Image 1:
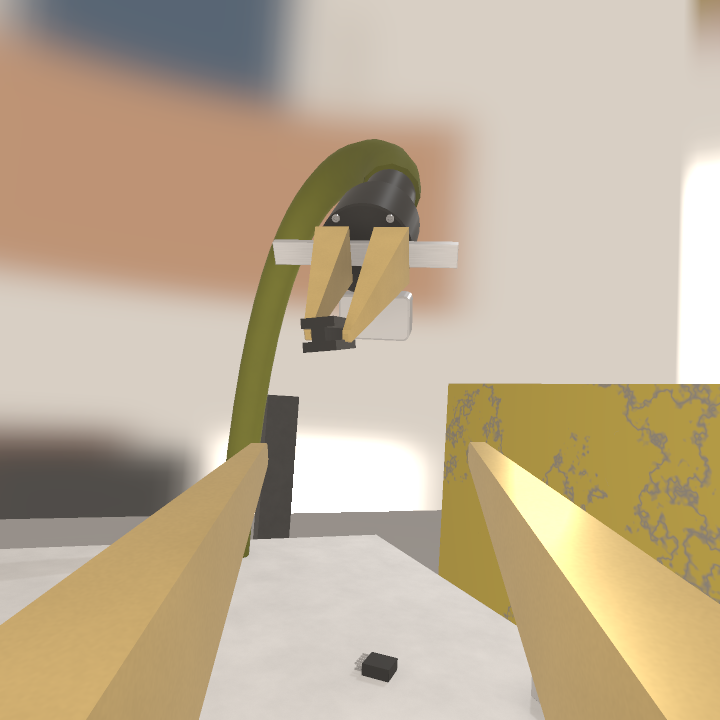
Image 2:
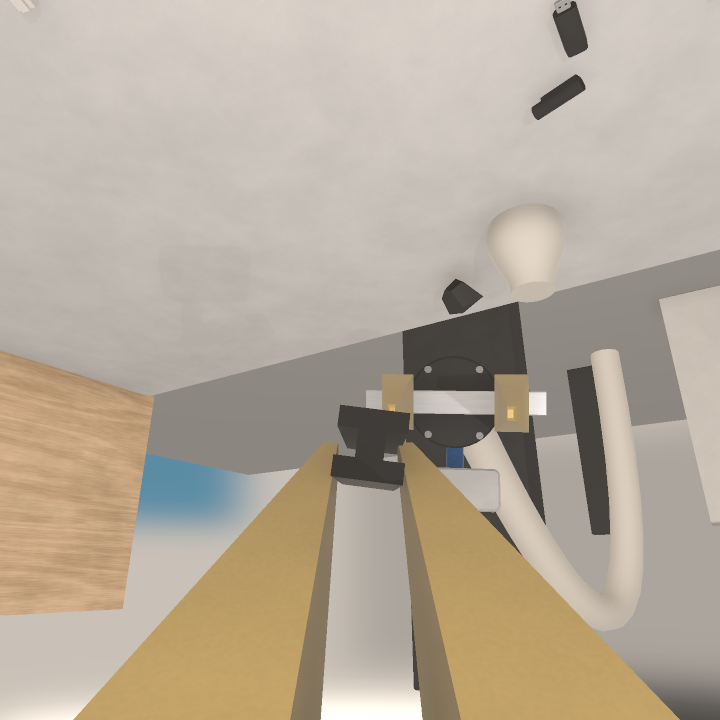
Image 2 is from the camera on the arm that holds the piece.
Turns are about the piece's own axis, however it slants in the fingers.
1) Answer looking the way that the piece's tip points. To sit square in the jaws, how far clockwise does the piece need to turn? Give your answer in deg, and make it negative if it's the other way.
-7
